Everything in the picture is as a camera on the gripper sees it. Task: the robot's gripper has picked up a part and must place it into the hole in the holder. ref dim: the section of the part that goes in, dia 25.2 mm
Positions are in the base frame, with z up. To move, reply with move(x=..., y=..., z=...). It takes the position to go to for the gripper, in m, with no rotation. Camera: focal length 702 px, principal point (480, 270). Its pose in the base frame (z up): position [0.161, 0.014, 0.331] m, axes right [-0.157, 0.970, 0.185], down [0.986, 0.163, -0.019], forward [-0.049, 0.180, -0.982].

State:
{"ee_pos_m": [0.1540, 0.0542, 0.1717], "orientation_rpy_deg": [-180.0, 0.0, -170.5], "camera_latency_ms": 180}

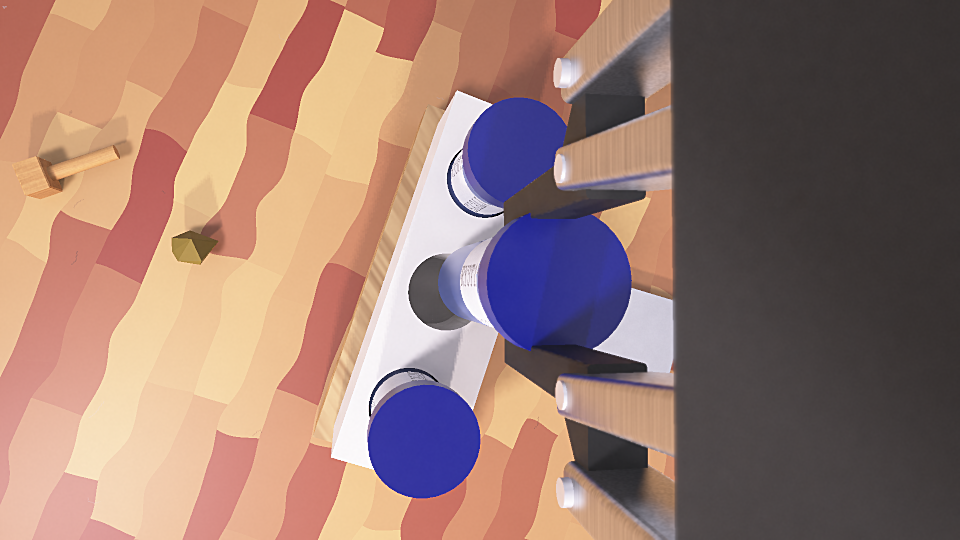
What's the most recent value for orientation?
[-180.0, 0.0, -170.5]
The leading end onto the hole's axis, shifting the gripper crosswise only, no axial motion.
move(x=0.1585, y=0.0467, z=0.1717)
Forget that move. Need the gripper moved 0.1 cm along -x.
move(x=0.1530, y=0.0542, z=0.1717)
